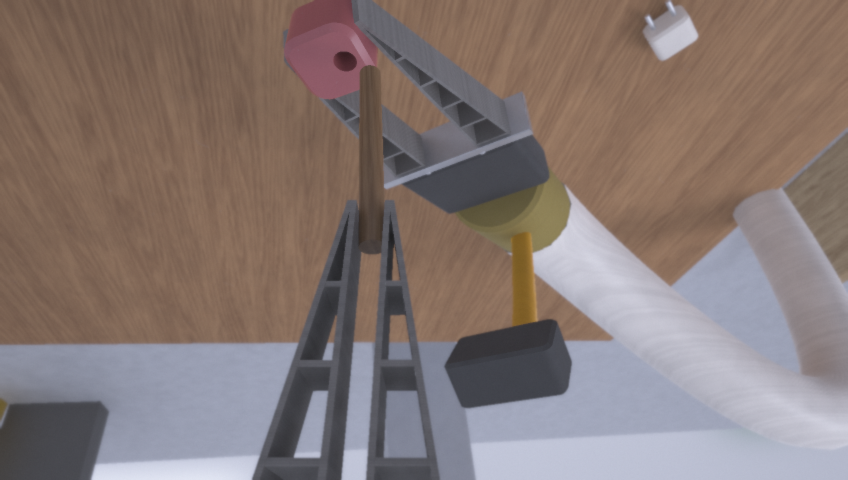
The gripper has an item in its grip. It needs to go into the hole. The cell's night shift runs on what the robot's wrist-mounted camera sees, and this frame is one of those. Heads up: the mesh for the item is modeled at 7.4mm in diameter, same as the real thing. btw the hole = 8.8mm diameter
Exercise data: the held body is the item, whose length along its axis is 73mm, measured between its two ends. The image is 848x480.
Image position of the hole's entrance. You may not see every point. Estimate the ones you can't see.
(345, 61)
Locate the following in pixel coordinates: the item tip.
(370, 74)
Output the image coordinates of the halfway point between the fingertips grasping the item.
(373, 216)
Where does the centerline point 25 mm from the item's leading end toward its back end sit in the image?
(370, 123)
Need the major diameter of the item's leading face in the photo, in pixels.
21
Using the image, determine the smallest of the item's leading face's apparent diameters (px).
17
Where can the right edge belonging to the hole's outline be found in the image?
(356, 63)
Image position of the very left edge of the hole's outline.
(333, 59)
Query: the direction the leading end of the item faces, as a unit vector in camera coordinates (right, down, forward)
[-0.07, -0.83, 0.56]
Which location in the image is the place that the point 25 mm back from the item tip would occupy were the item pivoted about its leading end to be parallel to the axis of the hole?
(367, 123)
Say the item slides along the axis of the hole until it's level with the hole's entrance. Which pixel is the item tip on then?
(371, 50)
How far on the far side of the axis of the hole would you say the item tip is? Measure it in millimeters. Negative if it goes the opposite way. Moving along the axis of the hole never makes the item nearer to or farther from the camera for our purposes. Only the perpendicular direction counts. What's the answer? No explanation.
-6.4
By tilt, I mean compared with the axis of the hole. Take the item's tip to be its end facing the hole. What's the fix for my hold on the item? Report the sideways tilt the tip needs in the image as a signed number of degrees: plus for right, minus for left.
3°
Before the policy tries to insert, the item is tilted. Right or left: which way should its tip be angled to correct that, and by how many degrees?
Right, 3 degrees
